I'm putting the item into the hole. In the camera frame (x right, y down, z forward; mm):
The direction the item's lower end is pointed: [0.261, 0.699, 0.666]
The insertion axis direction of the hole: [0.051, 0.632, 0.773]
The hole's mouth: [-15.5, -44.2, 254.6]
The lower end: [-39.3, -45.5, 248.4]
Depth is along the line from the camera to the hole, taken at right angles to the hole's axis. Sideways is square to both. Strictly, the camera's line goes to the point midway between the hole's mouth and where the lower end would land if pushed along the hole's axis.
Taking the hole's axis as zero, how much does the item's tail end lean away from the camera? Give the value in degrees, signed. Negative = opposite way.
9.1

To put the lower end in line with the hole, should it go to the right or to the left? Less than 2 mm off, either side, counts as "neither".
right

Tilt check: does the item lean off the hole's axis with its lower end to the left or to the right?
right
